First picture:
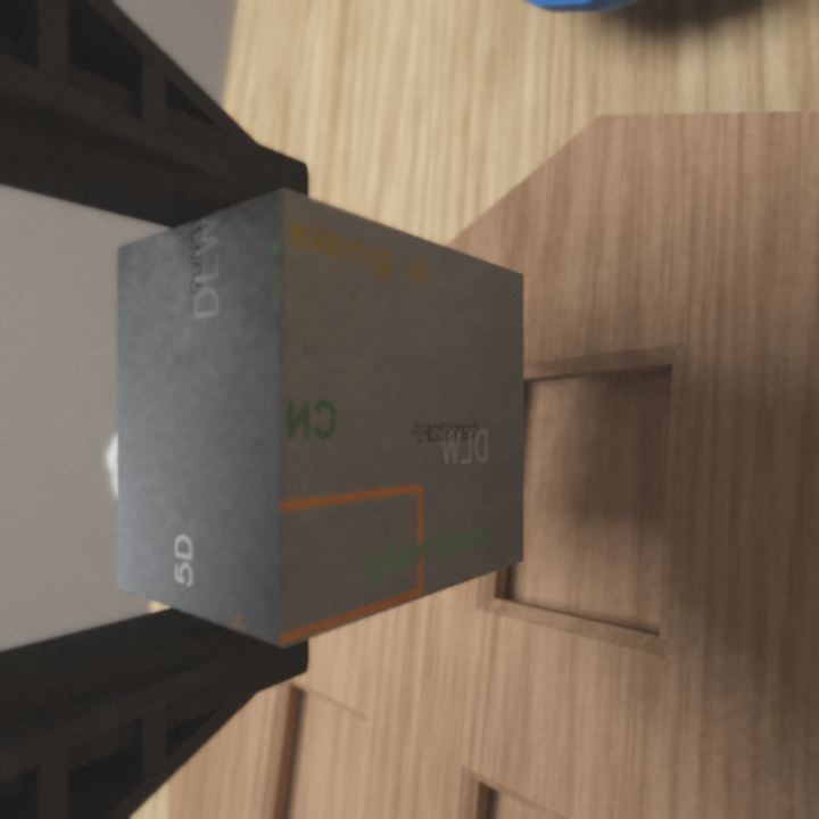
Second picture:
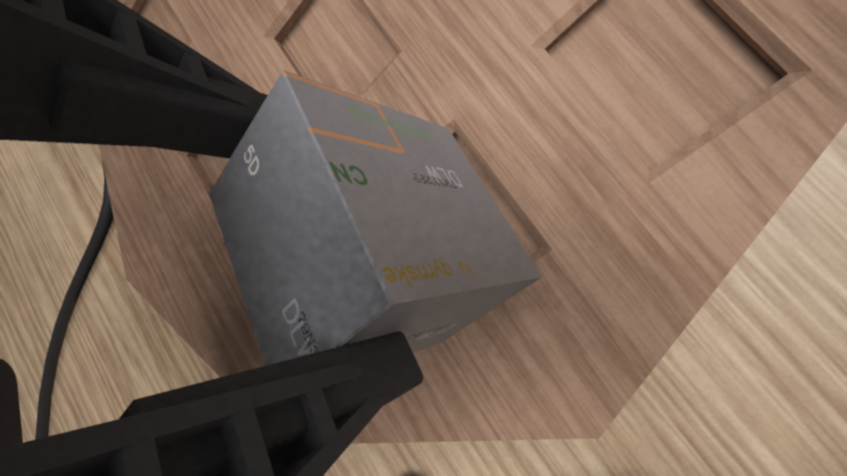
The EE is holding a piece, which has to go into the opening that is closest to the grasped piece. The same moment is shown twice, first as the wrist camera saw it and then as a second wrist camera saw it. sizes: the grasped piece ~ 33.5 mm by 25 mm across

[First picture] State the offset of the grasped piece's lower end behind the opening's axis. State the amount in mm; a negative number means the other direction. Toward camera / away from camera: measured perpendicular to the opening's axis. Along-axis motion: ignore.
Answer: 5.8
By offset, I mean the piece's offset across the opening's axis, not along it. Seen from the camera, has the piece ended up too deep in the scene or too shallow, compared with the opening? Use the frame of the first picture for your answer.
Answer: Too deep
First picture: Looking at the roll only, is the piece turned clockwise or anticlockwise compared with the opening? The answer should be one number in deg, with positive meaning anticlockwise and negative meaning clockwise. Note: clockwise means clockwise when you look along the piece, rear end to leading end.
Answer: -1
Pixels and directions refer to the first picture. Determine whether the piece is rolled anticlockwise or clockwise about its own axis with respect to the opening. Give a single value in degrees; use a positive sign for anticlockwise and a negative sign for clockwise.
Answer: -1
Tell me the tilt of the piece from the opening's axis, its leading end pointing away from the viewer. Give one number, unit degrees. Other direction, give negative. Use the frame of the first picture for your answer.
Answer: 10
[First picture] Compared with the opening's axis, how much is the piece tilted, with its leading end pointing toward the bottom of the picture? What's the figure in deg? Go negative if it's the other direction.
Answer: -9
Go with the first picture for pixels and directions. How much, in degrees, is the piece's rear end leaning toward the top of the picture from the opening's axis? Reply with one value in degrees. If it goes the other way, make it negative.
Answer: -9
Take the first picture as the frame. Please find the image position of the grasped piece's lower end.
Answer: (439, 417)
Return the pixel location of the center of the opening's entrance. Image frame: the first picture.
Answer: (568, 489)
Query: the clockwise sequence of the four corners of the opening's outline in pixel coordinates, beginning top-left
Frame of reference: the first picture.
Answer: (505, 377), (665, 360), (651, 637), (485, 598)
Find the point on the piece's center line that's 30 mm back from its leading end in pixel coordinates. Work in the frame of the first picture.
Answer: (246, 417)
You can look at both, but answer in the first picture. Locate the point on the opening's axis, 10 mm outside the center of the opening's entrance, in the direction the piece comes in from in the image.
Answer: (526, 481)
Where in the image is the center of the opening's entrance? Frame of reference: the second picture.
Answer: (451, 221)
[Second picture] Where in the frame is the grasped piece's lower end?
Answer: (445, 236)
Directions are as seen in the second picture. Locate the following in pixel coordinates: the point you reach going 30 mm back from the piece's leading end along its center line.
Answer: (318, 235)
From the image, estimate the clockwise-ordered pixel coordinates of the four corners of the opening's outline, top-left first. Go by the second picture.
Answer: (377, 199), (451, 130), (540, 247), (451, 310)
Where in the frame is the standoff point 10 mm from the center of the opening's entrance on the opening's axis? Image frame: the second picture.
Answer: (435, 222)
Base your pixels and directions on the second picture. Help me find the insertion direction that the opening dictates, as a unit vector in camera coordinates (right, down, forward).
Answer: [0.43, -0.06, 0.90]
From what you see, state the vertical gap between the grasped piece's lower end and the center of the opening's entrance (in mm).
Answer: 23.1 mm
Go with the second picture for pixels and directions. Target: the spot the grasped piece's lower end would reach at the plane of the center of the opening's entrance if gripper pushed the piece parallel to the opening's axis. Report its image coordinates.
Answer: (481, 231)
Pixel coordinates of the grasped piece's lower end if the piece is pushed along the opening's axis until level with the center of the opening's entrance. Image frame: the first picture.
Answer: (544, 443)
